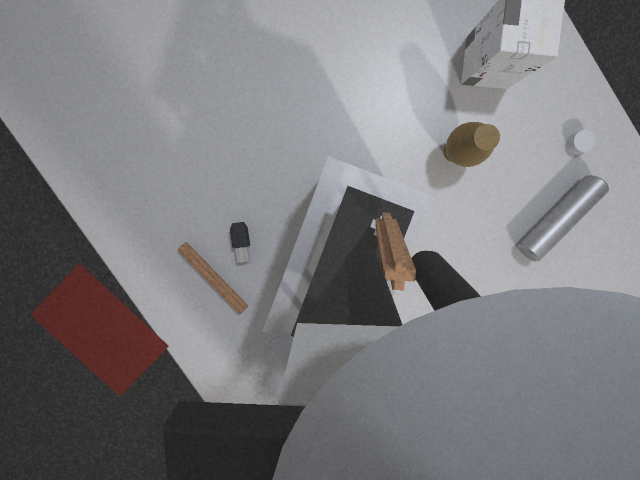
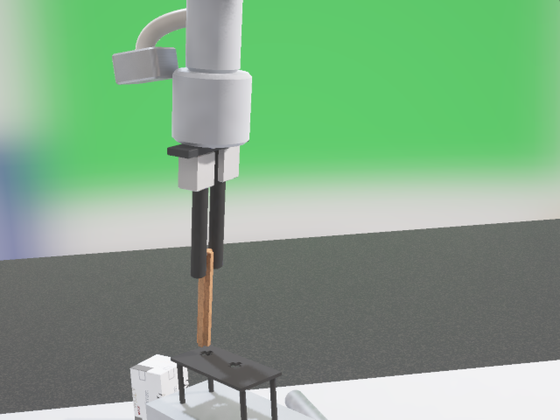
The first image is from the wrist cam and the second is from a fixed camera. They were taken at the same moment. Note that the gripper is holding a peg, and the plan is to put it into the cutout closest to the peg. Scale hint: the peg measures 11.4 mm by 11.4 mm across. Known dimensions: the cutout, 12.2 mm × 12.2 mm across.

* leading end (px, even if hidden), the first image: [385, 222]
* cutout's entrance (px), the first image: [381, 226]
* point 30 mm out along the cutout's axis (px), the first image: [390, 228]
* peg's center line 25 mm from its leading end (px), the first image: [388, 232]
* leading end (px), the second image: [203, 344]
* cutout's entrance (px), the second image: [206, 353]
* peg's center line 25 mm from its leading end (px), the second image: [204, 319]
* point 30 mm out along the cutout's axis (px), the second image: [203, 320]
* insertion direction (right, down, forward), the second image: [0.05, 0.98, 0.18]
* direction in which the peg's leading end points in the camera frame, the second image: [-0.06, 0.93, 0.36]
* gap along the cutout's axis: 7 mm
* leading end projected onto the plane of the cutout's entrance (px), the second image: [204, 352]
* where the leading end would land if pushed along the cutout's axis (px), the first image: [383, 221]

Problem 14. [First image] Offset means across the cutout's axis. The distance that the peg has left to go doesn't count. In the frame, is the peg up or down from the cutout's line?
It's up from the line in the frame.

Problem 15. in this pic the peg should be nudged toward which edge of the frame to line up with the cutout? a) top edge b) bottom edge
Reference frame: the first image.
b

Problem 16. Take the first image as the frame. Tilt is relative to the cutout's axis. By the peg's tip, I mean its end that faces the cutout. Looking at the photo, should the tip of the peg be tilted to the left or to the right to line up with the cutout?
To the left.

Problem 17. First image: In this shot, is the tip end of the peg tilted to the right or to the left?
It's tilted to the right.

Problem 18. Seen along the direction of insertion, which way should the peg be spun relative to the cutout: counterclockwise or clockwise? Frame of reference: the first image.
It should be spun clockwise.

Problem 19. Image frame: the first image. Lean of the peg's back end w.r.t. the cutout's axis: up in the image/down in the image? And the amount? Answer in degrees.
11° down

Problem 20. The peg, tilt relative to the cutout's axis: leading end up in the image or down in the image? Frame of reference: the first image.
up
